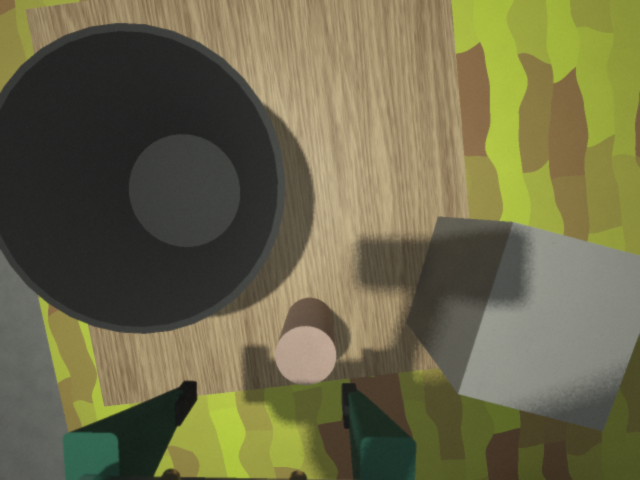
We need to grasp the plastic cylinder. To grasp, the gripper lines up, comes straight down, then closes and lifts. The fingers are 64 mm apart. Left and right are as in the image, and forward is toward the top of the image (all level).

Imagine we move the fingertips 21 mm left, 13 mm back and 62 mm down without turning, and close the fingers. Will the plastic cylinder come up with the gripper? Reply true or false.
false

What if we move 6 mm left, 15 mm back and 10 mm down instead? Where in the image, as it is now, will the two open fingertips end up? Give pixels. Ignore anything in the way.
[193, 409] and [326, 411]

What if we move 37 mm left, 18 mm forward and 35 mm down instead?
[152, 324] and [269, 326]
